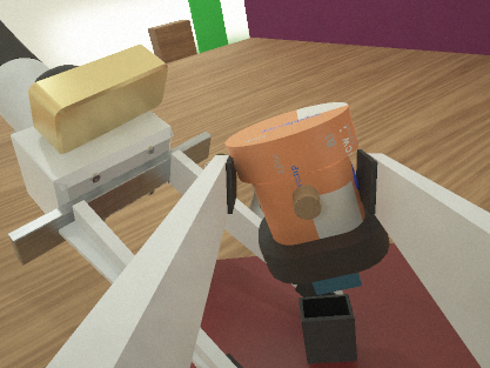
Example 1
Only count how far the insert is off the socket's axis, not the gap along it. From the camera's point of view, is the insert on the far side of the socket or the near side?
The far side

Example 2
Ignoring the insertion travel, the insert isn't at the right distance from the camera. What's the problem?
It's too far from the camera.

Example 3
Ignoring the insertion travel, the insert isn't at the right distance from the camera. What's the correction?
Bring it closer to the camera.

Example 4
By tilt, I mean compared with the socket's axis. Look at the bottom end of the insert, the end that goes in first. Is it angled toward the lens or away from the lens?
toward

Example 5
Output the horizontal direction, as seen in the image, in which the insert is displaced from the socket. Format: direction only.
right

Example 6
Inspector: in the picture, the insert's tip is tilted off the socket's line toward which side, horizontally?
Right

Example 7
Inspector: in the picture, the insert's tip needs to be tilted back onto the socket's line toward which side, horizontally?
Left

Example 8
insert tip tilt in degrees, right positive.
10
